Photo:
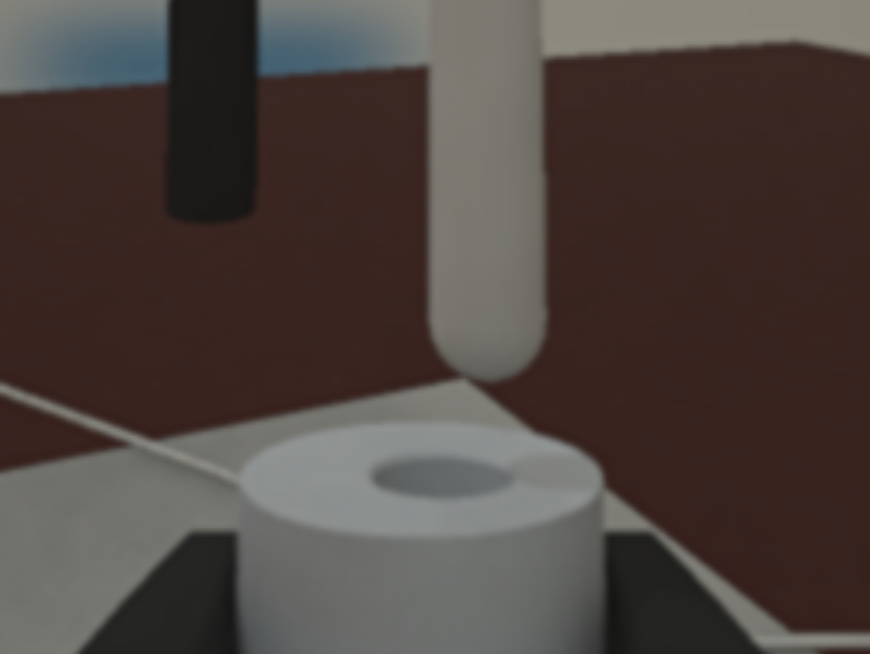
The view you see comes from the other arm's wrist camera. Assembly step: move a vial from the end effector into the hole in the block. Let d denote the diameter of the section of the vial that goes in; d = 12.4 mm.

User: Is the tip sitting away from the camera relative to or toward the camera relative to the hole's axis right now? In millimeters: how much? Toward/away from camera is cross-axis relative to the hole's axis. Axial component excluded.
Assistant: away, 3 mm

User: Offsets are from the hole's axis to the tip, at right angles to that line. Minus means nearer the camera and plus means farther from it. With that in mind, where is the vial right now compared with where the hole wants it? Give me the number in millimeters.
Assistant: +3 mm

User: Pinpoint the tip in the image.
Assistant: (488, 378)

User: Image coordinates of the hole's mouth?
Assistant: (442, 473)

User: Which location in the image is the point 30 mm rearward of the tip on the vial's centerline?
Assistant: (486, 94)

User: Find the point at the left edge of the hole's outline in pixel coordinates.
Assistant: (372, 472)

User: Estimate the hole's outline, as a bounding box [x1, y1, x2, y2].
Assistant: [372, 452, 513, 496]

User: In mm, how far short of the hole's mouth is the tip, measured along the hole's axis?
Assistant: 9 mm

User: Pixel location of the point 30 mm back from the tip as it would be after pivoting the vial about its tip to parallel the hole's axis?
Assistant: (486, 94)

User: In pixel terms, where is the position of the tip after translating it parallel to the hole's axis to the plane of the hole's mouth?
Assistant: (488, 464)
